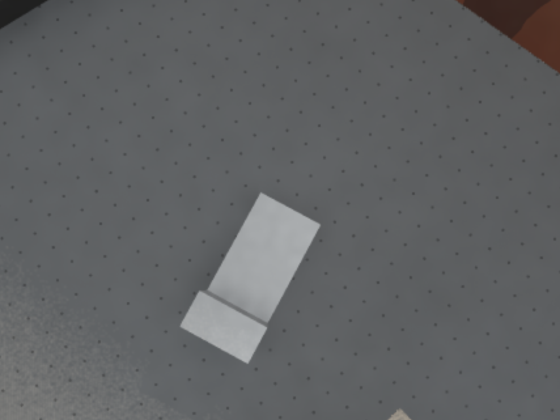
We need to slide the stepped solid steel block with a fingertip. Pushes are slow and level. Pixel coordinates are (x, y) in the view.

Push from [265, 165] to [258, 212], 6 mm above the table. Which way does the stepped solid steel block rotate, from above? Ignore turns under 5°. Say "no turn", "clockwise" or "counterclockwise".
no turn
